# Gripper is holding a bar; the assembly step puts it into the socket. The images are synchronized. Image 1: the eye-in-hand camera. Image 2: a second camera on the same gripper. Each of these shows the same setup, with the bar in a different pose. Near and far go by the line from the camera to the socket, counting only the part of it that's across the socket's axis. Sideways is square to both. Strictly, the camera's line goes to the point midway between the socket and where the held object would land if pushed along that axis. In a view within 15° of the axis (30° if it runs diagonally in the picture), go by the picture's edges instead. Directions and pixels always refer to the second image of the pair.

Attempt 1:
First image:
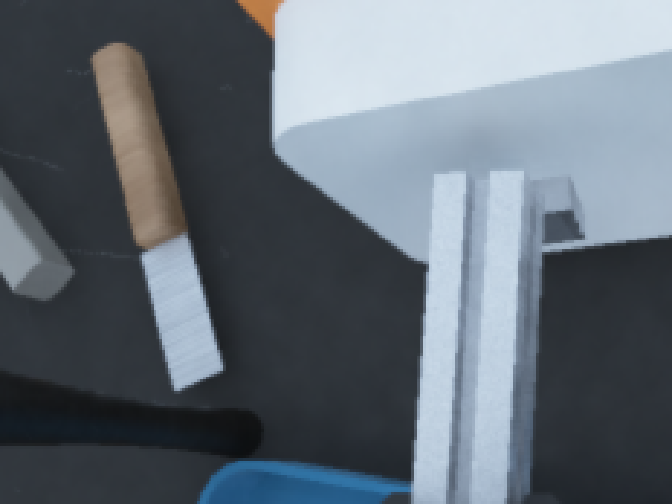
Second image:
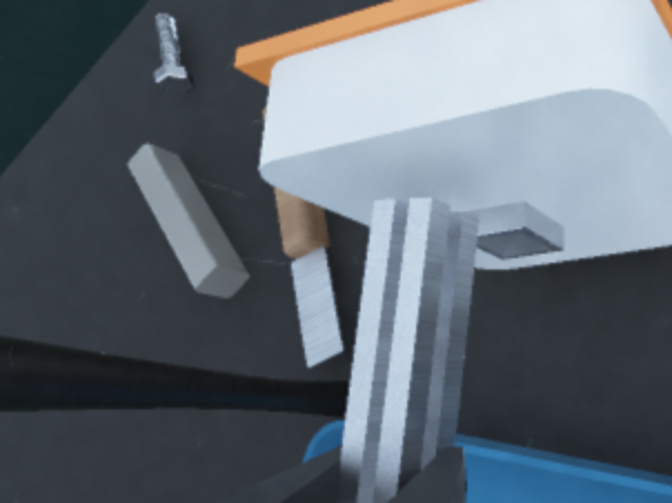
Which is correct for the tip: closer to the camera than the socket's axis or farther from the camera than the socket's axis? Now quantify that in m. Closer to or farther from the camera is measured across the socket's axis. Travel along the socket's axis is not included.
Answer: closer, 0.025 m
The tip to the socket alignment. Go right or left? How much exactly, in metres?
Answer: right, 0.019 m
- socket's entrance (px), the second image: (512, 245)

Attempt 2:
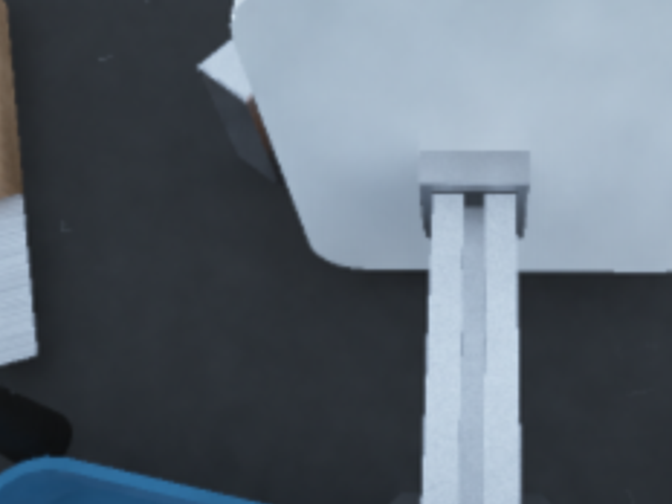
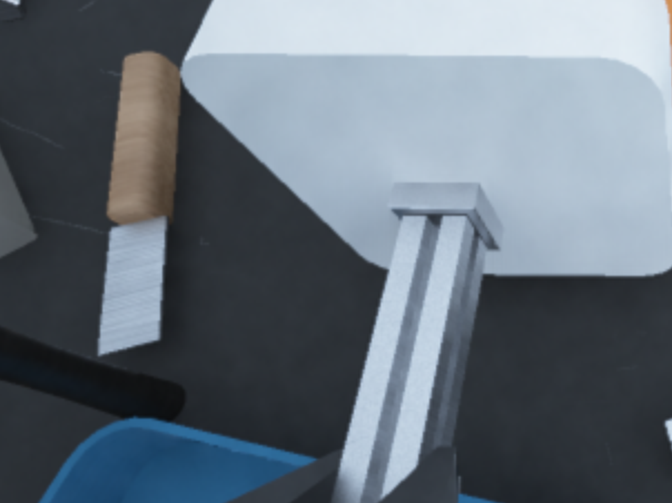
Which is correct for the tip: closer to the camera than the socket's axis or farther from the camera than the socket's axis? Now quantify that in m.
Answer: 0.000 m
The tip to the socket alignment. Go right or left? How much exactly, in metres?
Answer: 0.000 m
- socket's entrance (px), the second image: (447, 230)

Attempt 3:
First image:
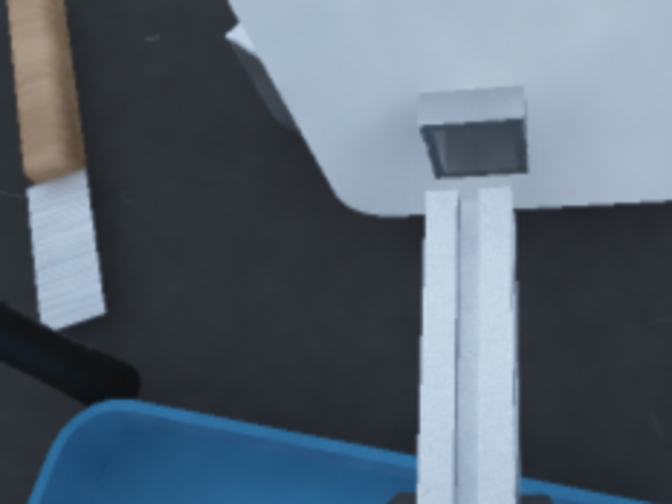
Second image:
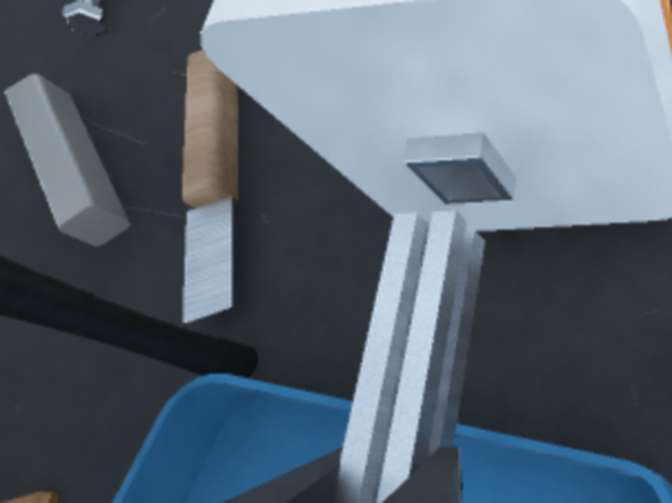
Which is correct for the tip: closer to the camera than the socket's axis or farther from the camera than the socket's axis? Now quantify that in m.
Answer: closer, 0.003 m
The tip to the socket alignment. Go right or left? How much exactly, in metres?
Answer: right, 0.002 m
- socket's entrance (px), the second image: (460, 182)

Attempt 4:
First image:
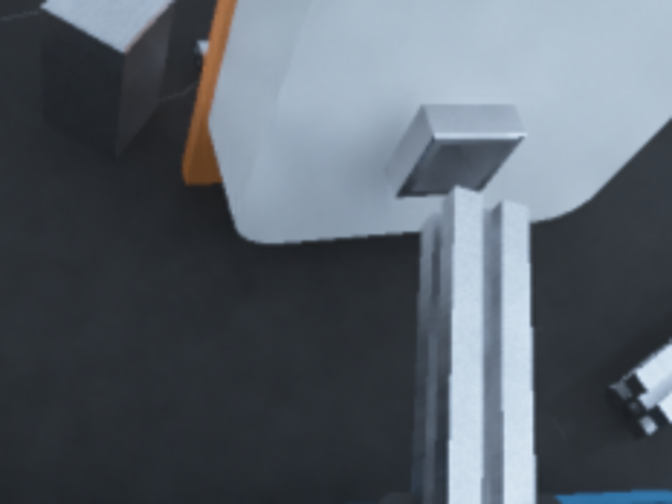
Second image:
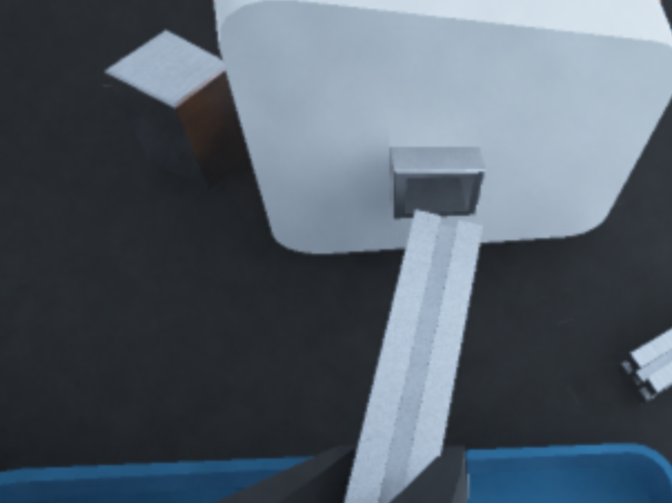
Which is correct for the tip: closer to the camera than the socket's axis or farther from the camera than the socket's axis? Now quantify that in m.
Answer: farther, 0.002 m
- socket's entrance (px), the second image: (438, 195)
